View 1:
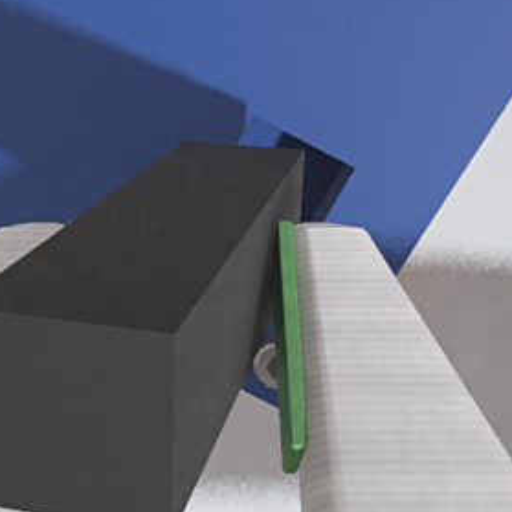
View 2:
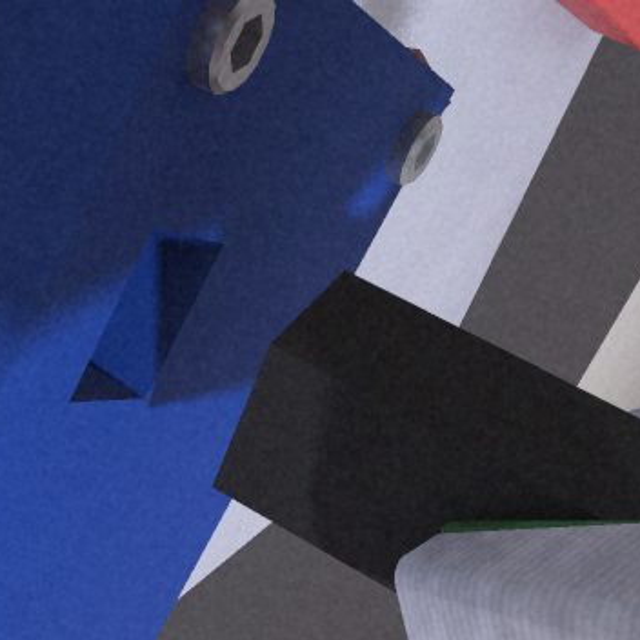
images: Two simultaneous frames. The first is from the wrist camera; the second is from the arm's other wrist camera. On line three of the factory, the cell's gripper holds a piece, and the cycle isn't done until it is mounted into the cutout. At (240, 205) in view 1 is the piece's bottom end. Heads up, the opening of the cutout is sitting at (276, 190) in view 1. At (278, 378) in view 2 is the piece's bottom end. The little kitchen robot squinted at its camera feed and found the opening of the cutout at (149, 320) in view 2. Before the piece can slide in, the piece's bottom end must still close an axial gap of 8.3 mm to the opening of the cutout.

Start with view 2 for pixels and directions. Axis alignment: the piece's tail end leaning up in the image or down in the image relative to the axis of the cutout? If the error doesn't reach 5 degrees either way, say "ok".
ok
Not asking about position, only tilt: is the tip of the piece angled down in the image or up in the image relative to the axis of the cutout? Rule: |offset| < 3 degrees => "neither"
neither
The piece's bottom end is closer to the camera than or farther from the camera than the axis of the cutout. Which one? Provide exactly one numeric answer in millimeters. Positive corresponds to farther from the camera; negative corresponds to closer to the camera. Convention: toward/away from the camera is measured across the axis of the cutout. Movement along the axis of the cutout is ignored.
+2.7
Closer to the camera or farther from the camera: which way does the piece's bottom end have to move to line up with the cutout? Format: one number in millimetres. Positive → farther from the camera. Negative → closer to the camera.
-2.7
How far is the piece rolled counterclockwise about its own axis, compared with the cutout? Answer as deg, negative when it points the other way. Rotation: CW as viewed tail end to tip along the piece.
+25.0
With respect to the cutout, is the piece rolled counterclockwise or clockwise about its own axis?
Counterclockwise
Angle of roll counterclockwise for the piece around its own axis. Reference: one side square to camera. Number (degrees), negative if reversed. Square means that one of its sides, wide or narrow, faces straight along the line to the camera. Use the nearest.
+34.0
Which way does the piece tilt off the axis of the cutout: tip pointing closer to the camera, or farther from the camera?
Closer
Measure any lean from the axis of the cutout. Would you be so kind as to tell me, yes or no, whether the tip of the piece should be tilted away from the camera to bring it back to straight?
Yes
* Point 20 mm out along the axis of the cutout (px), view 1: (257, 260)
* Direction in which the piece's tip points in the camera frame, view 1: [0.26, -0.34, 0.90]
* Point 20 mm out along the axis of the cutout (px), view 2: (434, 483)
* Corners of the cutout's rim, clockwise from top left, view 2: (153, 228), (223, 243), (145, 398), (68, 402)
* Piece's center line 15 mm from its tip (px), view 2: (503, 499)
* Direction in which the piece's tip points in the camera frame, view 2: [-0.81, -0.50, 0.30]
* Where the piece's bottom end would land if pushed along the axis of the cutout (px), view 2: (169, 316)
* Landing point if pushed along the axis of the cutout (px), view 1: (250, 180)
